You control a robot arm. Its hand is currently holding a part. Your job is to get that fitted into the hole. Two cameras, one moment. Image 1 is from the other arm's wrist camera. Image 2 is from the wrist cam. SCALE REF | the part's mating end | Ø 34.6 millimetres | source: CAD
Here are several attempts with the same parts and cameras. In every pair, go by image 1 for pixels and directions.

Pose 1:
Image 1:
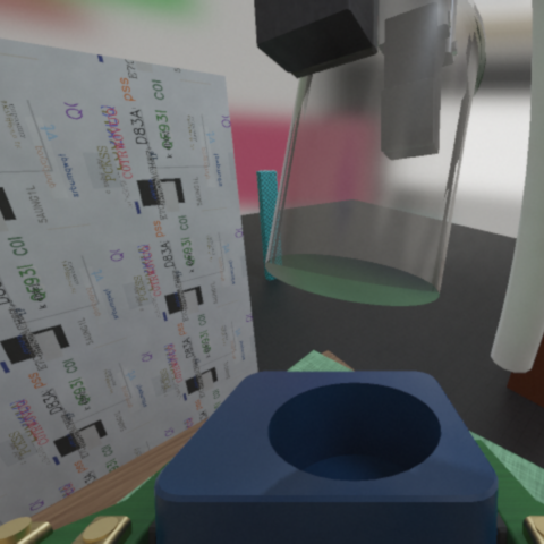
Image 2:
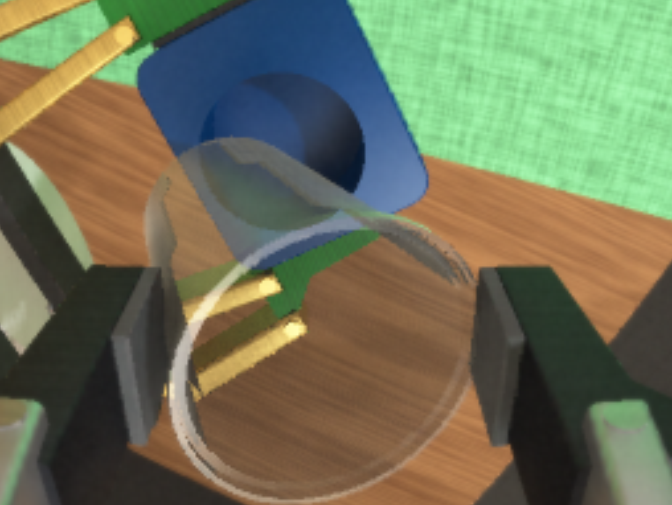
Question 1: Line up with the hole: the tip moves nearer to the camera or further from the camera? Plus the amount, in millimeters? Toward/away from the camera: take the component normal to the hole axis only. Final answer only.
further, 9 mm
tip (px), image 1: (351, 285)

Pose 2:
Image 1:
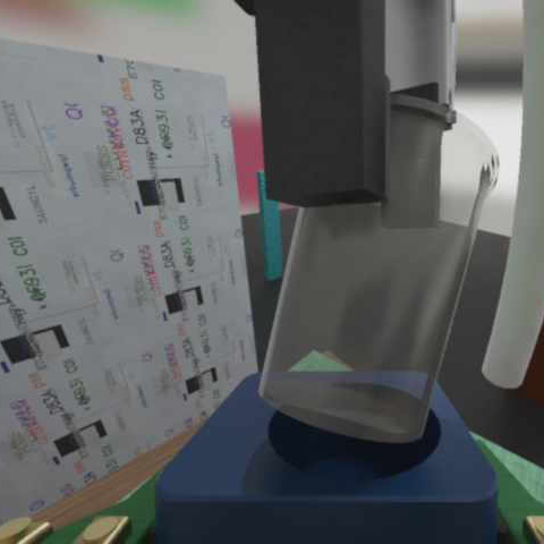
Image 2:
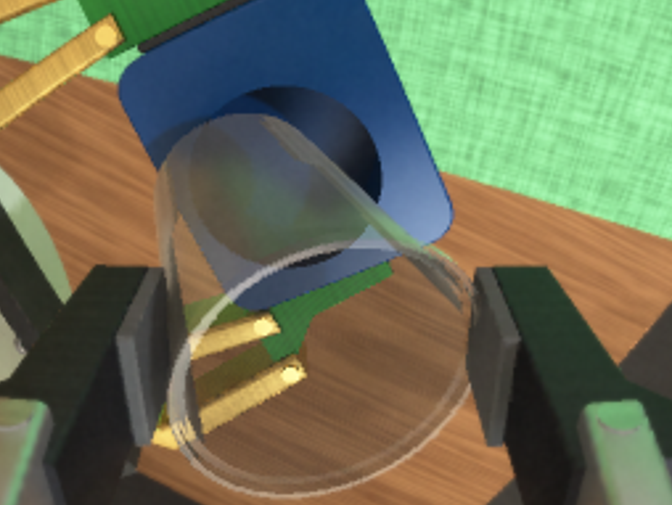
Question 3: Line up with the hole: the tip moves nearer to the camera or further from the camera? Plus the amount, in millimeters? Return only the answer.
further, 8 mm
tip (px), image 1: (340, 406)

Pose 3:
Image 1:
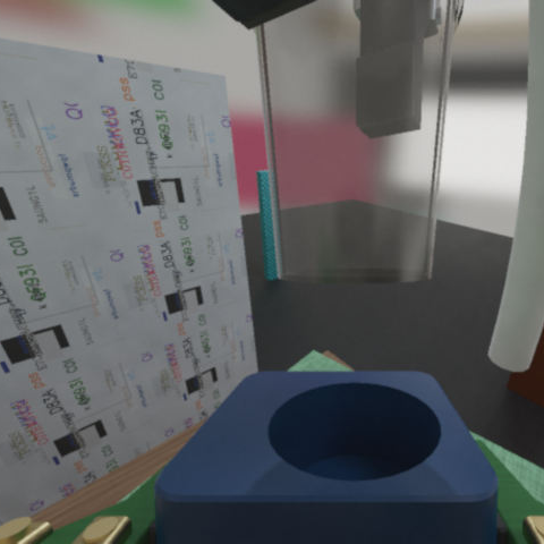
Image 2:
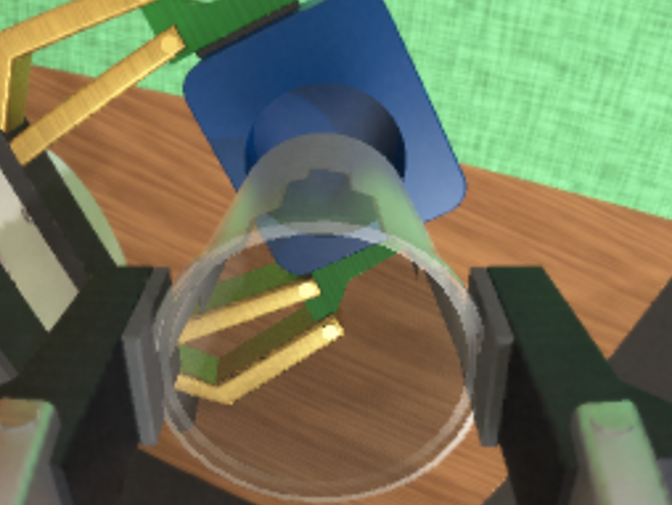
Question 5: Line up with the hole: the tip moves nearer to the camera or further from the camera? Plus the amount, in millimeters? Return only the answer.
0 mm
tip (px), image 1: (354, 276)

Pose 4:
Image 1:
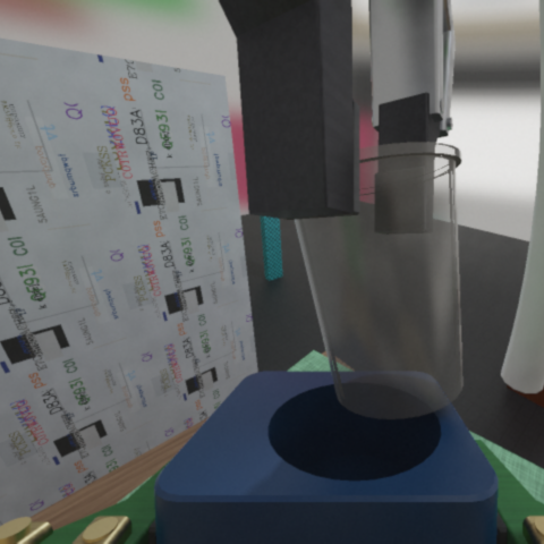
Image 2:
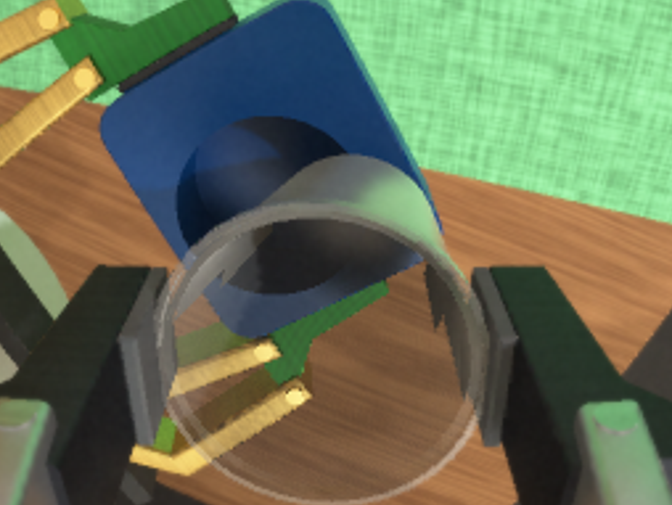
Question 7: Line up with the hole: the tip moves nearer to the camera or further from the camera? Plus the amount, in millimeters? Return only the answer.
nearer, 13 mm
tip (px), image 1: (397, 381)
